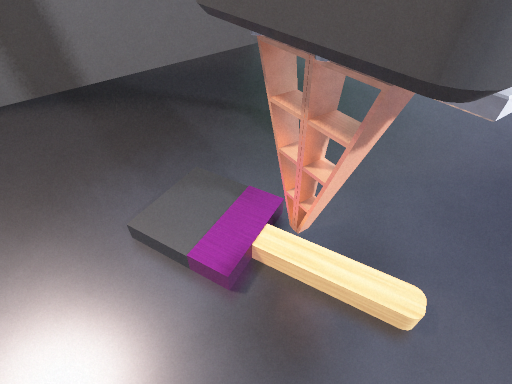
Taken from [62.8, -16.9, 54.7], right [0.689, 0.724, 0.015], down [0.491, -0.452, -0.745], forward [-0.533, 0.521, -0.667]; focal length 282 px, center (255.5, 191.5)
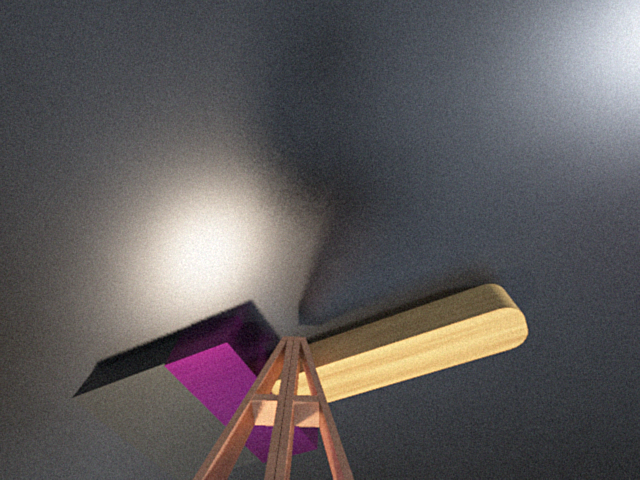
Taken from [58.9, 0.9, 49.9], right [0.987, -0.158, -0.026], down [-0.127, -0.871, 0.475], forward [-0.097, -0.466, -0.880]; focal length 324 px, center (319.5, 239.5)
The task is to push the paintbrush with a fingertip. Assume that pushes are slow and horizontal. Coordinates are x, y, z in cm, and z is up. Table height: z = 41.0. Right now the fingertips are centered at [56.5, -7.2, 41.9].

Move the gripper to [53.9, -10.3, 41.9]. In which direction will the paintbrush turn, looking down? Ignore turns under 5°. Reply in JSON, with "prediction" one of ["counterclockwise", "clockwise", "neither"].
{"prediction": "neither"}

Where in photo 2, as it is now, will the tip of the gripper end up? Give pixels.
[243, 409]

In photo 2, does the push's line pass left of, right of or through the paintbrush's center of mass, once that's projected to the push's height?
Through it

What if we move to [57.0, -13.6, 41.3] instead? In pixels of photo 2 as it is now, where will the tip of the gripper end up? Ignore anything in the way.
[334, 437]

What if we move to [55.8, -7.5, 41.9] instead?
[276, 353]

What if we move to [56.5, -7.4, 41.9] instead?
[296, 351]

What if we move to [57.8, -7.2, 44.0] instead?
[330, 401]
